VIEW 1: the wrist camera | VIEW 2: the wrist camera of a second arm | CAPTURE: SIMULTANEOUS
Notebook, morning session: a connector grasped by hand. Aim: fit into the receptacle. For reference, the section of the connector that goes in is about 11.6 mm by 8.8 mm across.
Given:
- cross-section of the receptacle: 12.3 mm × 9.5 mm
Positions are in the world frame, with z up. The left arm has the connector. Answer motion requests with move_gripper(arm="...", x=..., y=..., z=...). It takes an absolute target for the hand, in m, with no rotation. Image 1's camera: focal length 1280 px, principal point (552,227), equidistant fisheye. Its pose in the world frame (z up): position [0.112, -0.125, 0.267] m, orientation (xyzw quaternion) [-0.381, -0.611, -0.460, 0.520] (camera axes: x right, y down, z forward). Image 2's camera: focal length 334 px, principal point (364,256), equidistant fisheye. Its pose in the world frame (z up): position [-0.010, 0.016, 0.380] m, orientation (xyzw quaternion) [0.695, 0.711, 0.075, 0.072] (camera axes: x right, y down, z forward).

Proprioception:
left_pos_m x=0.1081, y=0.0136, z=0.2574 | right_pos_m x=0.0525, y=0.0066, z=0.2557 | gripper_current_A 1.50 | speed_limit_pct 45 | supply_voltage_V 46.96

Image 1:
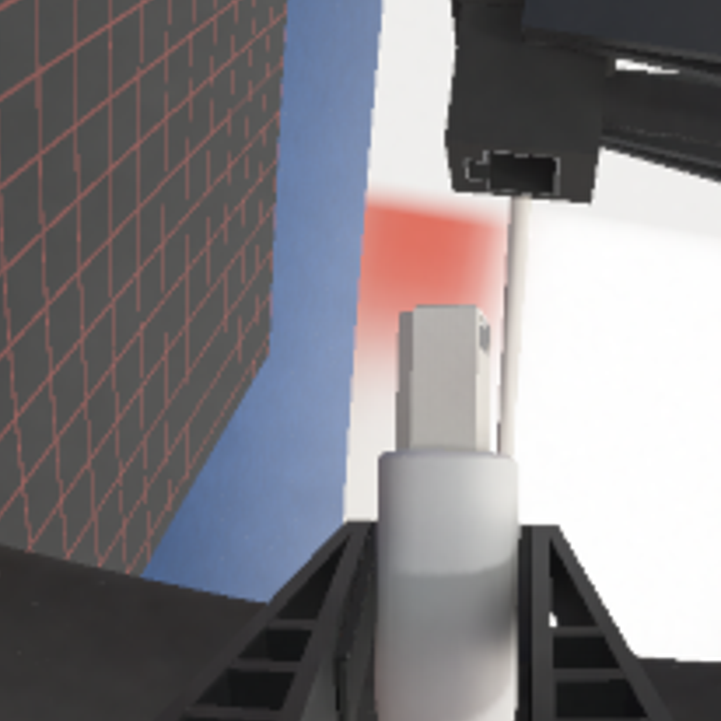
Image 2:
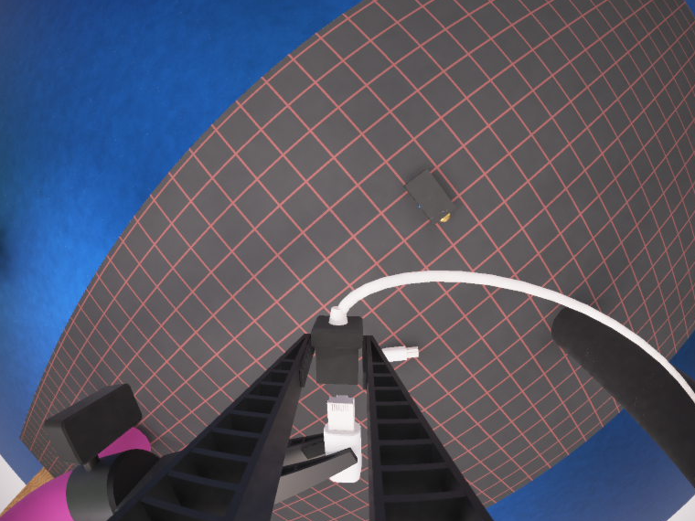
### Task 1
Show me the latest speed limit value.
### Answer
45%
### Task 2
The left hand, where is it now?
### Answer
x=0.1081, y=0.0136, z=0.2574
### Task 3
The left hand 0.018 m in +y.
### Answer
move_gripper(arm="left", x=0.1081, y=0.0316, z=0.2574)
